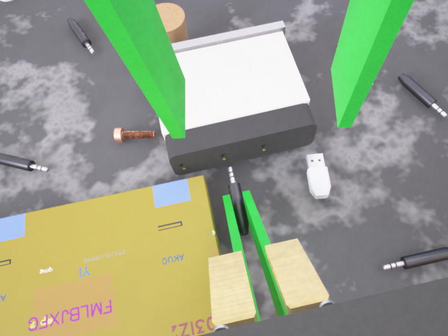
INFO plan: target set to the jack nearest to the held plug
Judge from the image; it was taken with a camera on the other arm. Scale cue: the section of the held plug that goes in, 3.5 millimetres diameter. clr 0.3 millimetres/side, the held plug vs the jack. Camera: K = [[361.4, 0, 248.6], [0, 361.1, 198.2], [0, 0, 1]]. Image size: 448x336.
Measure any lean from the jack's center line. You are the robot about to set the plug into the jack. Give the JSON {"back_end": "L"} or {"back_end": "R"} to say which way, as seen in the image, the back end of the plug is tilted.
{"back_end": "L"}
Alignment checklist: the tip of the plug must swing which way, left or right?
left
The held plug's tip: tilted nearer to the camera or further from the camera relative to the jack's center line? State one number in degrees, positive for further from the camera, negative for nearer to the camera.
0
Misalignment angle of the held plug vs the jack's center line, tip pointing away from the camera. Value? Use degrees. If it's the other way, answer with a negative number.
0
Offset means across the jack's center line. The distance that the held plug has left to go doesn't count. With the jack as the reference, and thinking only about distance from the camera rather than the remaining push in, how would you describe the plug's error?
Further from the camera than the target
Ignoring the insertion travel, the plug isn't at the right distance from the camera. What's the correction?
Bring it closer to the camera.
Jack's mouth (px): [223, 155]
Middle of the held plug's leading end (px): [230, 167]
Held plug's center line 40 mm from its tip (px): [241, 220]
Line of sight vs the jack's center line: 59 degrees
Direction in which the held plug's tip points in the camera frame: [-0.21, -0.90, 0.39]
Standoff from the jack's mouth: 8.4 mm
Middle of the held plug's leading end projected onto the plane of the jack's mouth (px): [227, 157]
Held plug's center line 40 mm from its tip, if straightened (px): [244, 220]
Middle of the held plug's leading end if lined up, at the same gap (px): [226, 165]
